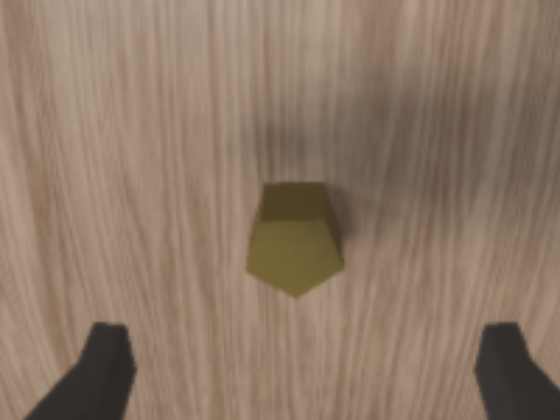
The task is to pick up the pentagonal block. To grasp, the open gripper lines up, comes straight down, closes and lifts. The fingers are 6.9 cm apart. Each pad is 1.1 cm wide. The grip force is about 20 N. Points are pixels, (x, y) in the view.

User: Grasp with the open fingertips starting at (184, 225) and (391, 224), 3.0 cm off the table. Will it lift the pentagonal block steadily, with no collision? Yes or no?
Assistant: No
